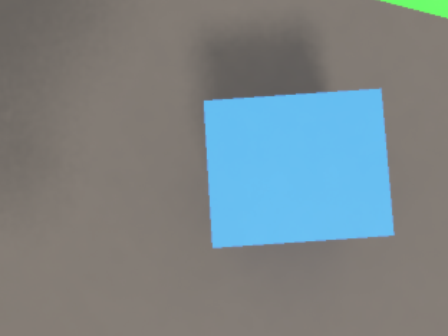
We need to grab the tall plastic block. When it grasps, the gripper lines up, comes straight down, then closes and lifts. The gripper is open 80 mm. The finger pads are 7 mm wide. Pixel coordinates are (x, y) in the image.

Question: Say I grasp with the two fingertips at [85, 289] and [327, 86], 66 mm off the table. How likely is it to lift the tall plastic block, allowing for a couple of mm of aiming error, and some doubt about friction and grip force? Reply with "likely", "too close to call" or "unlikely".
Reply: unlikely
